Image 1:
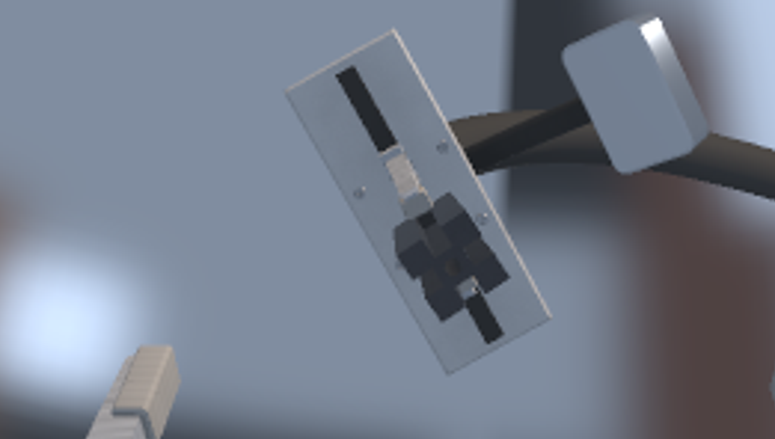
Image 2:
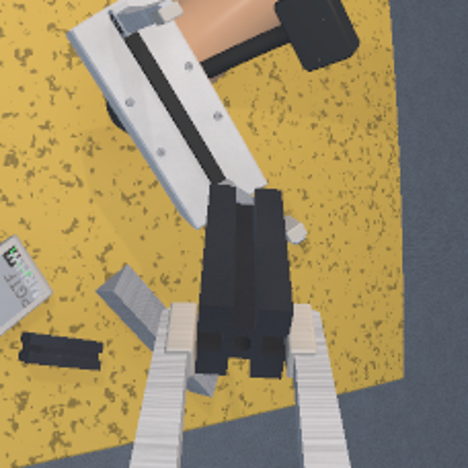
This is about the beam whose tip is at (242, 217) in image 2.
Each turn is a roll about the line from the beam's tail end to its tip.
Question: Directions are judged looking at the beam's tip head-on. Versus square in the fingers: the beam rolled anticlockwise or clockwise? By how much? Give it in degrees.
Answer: 5 deg anticlockwise
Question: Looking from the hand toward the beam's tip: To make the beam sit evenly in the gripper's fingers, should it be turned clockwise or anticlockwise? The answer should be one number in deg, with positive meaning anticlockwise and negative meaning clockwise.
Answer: +5
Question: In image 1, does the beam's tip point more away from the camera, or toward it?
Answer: Toward
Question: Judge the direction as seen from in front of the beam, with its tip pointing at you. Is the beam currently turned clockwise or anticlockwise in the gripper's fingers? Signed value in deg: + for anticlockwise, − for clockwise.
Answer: +5
